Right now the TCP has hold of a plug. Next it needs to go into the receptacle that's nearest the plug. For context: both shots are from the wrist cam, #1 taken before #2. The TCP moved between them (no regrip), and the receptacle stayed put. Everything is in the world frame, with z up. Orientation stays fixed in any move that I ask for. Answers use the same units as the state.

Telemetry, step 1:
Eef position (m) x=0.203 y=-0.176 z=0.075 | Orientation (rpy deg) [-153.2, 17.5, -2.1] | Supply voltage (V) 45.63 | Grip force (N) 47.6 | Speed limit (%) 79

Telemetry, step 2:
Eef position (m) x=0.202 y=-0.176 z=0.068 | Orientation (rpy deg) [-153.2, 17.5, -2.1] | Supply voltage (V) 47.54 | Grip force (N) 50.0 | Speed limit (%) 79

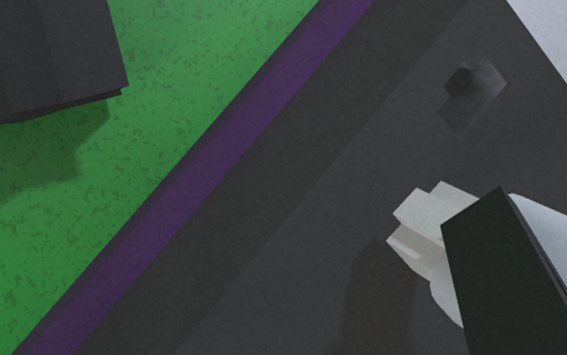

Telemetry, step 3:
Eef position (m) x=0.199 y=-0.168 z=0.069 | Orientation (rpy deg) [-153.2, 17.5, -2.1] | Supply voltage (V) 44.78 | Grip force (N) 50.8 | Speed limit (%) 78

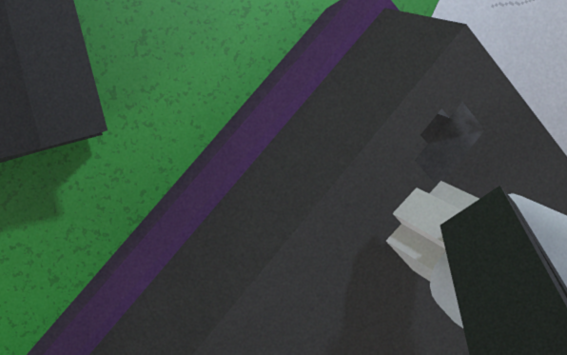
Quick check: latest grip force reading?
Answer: 50.8 N

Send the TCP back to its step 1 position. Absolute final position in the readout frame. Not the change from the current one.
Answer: x=0.203 y=-0.176 z=0.075
